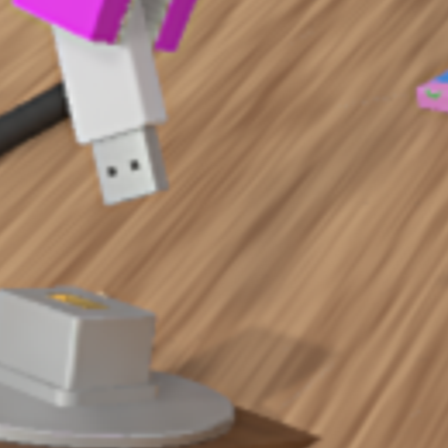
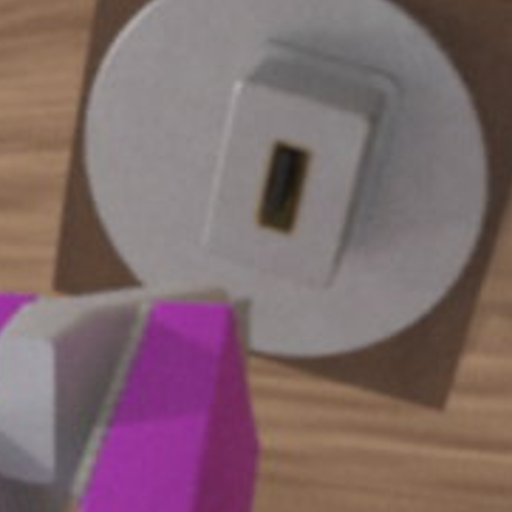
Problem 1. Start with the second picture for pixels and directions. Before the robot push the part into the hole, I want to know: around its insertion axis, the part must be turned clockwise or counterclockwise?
Clockwise
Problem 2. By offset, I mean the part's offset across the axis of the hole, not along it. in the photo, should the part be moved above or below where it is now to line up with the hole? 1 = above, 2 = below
1
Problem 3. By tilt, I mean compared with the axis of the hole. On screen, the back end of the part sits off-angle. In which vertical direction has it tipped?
Up
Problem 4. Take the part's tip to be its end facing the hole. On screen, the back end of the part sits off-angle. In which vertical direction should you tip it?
Down
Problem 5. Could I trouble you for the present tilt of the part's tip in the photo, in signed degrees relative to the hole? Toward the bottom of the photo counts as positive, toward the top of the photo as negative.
+21°
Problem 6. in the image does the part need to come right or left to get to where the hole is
right
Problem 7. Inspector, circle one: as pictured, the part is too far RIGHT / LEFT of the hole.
Left
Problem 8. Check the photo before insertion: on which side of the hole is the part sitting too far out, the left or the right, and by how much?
The left, 2.2 mm
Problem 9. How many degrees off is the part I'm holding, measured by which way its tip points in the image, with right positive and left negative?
4°
